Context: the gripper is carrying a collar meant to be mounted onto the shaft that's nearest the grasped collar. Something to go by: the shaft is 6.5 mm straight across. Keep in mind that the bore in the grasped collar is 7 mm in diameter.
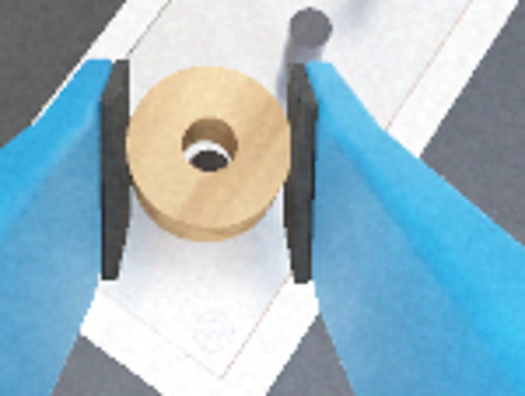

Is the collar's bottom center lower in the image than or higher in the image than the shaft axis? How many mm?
lower, 0.5 mm
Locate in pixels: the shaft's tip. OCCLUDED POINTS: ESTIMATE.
[208, 171]
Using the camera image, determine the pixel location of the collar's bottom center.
[205, 166]
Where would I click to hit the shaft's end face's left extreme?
[185, 171]
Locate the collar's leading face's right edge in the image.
[281, 167]
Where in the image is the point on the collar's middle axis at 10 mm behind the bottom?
[208, 149]
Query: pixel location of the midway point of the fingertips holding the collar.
[207, 141]
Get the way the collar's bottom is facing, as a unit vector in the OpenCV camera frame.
[-0.02, 0.32, 0.95]
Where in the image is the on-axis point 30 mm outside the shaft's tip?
[212, 113]
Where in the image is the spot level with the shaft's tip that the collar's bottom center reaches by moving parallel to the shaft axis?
[205, 175]
